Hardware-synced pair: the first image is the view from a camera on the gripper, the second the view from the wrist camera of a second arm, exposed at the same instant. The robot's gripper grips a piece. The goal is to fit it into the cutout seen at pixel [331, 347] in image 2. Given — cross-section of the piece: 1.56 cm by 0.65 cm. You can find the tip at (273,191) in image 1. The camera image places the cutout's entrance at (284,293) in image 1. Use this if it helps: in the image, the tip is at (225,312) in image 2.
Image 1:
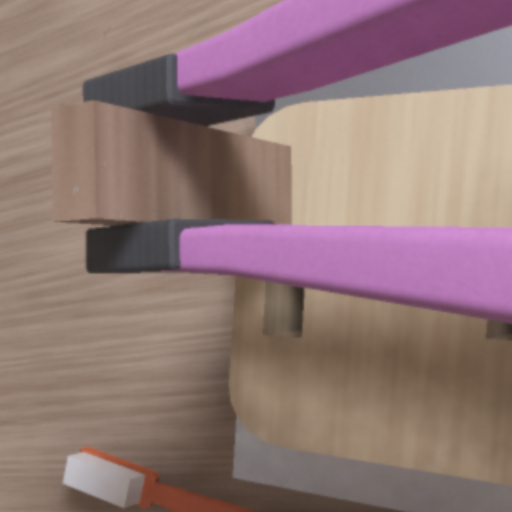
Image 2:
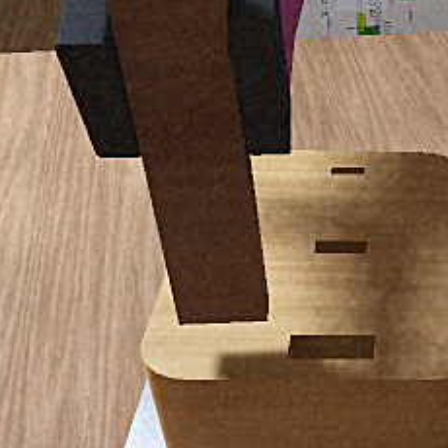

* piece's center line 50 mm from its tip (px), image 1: (136,171)
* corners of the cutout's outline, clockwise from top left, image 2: (290,335), (374,335), (374,359), (286,359)
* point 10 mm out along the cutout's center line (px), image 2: (328,304)
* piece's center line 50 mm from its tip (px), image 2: (175,31)
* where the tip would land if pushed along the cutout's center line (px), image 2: (231,347)
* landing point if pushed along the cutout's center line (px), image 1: (290,193)
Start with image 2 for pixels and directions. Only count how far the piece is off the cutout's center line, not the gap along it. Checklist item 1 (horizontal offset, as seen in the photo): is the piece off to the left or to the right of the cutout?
Left
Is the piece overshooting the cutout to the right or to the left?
left
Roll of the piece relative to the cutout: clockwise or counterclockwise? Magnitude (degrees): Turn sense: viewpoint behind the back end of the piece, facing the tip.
counterclockwise, 4°
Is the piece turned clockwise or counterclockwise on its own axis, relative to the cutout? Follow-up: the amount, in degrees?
counterclockwise, 4°
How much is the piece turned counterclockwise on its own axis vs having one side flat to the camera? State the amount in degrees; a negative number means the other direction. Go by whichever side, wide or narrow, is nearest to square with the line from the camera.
-10
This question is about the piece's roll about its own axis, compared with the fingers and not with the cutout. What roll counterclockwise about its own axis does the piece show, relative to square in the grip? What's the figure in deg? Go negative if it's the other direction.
0
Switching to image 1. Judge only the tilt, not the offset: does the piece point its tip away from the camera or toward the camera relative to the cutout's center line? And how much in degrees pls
0°
